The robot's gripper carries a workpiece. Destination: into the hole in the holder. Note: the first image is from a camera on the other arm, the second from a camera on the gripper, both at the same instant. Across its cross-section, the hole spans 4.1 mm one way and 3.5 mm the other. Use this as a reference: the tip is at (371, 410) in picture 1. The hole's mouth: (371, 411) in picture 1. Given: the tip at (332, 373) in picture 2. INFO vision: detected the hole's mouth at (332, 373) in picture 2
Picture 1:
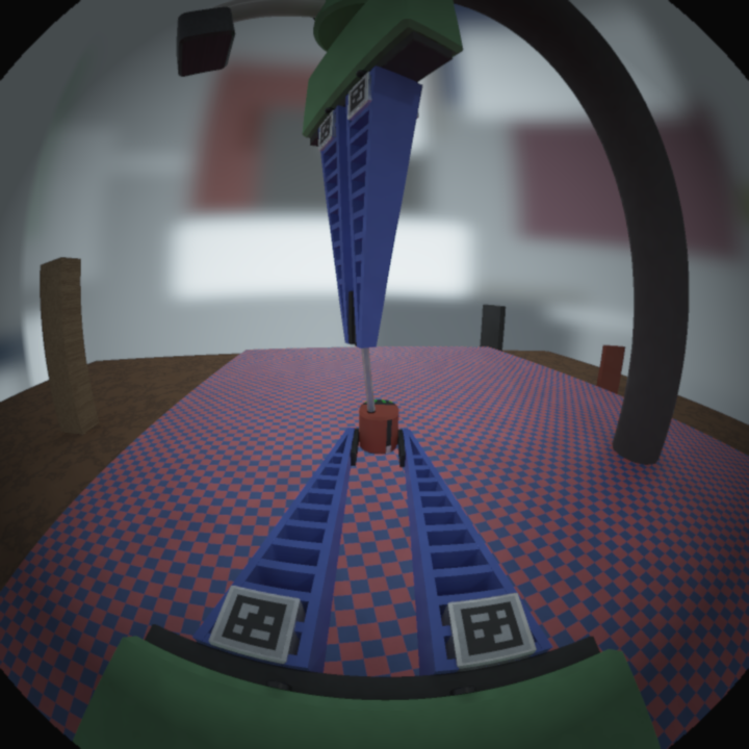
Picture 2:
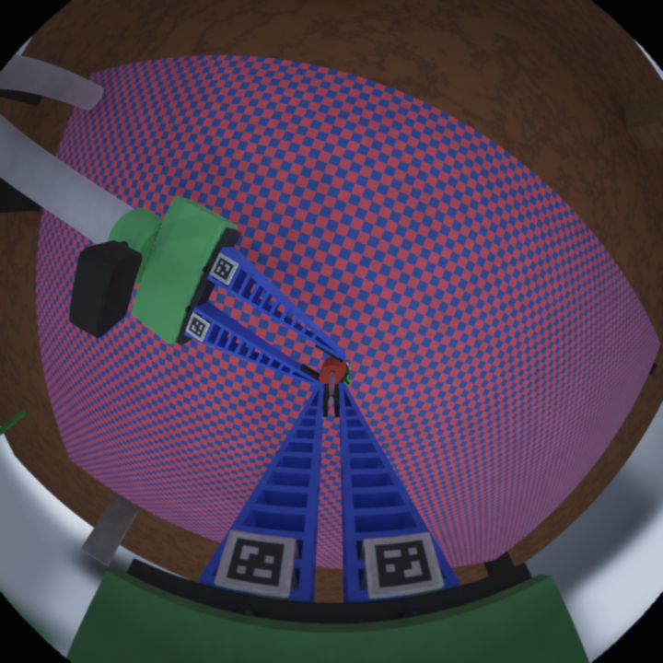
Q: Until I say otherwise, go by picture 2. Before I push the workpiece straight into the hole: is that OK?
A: Not yet. Swing the workpiece's tail end 2 degrees left and 5 degrees farther from the camera, pivoting on its tip. Twist it 8 degrees clockwise, as seen from its tail end. Then guide it straight in.
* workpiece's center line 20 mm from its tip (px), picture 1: (367, 370)
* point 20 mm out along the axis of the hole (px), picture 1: (371, 371)
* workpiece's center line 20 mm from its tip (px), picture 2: (331, 384)
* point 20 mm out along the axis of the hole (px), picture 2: (330, 386)
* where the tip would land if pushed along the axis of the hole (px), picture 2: (332, 373)
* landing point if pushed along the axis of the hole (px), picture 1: (371, 411)
